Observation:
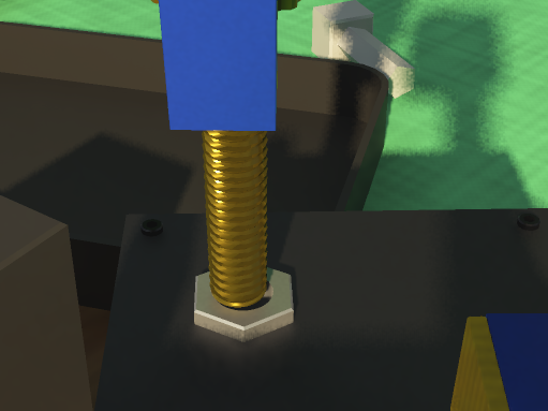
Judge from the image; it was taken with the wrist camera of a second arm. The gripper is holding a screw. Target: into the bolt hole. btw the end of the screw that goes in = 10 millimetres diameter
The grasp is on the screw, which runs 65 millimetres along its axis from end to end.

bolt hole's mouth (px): (243, 291)
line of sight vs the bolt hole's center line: 51 degrees
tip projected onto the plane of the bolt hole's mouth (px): (238, 291)
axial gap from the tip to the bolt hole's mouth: 0.6 mm
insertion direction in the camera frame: [0.00, 0.84, 0.55]
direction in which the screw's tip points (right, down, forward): [0.00, 0.78, 0.63]
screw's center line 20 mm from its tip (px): (236, 198)
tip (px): (238, 288)
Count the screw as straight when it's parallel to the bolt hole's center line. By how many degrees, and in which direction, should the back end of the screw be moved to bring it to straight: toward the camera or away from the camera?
6°, away from the camera
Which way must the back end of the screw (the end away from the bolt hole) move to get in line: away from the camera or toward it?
Away from the camera
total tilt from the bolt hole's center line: 6 degrees
